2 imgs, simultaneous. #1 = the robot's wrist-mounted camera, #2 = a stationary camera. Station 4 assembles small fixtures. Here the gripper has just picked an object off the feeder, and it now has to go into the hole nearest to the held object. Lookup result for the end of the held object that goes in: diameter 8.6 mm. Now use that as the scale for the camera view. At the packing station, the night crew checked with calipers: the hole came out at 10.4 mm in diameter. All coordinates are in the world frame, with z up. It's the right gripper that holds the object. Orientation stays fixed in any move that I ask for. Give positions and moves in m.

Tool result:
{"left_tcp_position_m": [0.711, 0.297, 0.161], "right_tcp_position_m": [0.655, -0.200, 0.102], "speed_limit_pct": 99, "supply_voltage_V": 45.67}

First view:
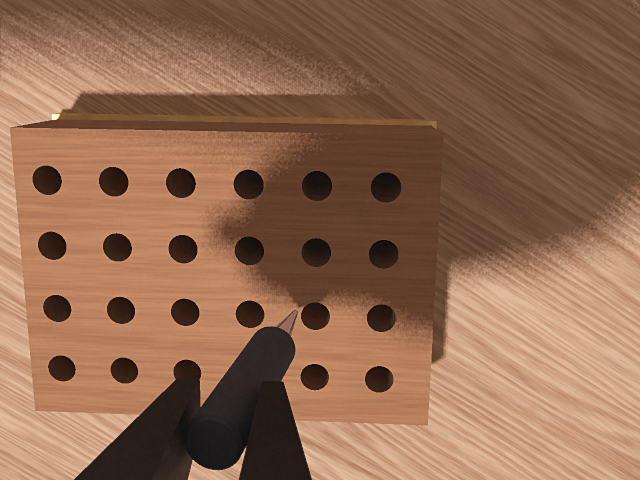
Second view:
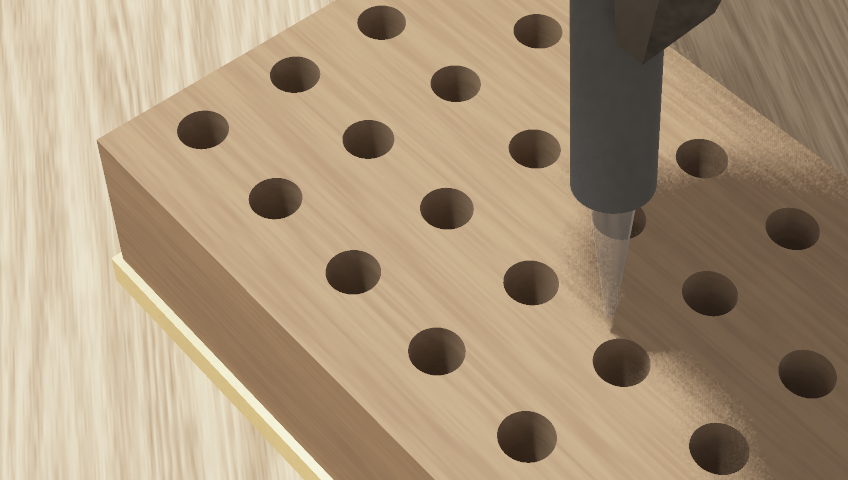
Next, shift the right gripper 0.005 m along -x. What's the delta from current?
[-0.005, 0.000, 0.000]
